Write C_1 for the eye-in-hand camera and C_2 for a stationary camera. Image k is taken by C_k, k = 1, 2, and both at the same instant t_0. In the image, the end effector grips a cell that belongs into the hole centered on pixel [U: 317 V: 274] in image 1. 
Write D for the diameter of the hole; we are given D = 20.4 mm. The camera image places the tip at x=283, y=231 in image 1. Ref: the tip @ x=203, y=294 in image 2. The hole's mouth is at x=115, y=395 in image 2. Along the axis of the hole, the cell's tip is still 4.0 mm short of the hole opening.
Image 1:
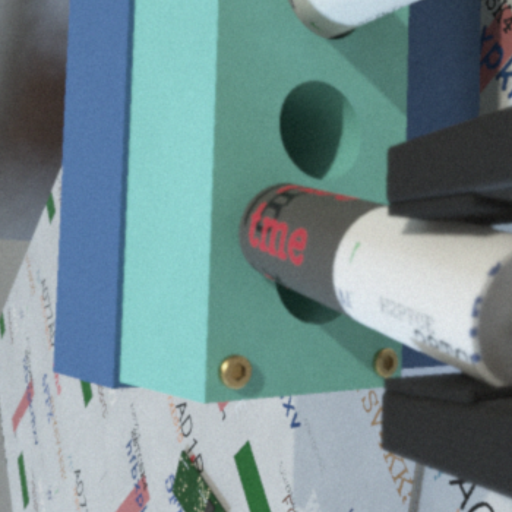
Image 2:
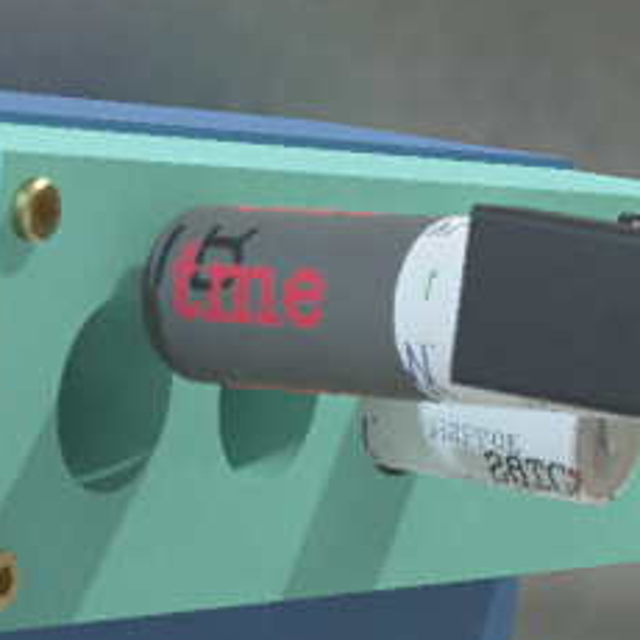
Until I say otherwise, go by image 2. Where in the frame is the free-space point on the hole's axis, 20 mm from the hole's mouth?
x=283, y=426
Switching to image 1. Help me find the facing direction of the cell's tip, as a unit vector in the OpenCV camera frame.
[-0.58, -0.19, 0.79]
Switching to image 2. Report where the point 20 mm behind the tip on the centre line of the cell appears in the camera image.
x=346, y=303
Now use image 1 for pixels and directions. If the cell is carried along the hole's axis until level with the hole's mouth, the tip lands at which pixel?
x=272, y=232
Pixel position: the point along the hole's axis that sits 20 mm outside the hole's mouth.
x=381, y=273
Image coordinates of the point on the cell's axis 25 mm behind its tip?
x=352, y=255
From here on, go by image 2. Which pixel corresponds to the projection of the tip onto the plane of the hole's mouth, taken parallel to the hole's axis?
x=170, y=288
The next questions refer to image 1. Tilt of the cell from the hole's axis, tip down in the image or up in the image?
Up
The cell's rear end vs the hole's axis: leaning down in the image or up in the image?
Down
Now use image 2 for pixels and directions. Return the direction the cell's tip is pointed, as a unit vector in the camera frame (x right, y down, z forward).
[-0.80, -0.09, 0.59]
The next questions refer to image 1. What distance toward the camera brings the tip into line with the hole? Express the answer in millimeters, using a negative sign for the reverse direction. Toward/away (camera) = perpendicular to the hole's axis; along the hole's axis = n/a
-10
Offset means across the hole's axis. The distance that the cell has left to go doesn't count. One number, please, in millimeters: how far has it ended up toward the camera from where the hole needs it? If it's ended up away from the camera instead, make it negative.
+10 mm
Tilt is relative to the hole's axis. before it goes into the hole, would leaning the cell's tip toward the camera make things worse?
no
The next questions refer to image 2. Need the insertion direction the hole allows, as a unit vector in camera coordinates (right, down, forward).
[-0.90, -0.18, 0.39]
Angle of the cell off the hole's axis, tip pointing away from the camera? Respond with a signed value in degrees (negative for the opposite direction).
13
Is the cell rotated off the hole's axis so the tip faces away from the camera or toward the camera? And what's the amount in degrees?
13 deg away
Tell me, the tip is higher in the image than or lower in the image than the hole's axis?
Higher
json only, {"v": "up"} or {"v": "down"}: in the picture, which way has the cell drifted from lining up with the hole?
{"v": "up"}
